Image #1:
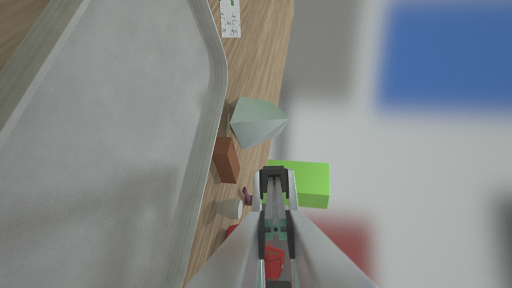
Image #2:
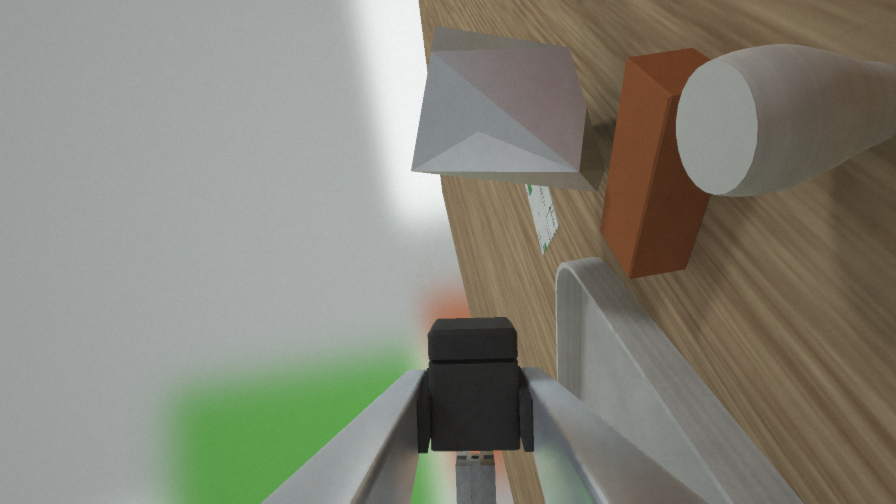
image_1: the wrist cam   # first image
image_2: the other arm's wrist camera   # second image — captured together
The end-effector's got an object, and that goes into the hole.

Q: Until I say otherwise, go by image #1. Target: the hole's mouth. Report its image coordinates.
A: (273, 181)

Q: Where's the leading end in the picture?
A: (274, 182)

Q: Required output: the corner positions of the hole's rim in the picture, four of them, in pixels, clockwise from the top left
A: (267, 175), (279, 174), (280, 186), (268, 187)

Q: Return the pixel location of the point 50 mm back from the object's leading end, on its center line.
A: (274, 194)

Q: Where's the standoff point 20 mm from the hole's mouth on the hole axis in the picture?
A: (274, 185)

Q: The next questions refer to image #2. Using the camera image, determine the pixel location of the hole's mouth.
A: (475, 433)

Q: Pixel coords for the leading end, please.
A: (475, 457)

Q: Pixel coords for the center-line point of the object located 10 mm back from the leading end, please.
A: (476, 495)

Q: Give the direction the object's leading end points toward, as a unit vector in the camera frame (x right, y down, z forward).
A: [-0.03, -1.00, 0.00]

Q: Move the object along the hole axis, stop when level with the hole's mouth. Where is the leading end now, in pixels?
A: (474, 433)

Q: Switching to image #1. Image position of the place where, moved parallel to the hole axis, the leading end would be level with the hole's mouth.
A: (274, 181)

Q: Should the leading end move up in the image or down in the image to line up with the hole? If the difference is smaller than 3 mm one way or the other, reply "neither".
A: neither

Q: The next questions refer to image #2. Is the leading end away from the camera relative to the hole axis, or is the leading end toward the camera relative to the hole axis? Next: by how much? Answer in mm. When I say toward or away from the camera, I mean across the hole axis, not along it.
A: Toward, 0.1 mm
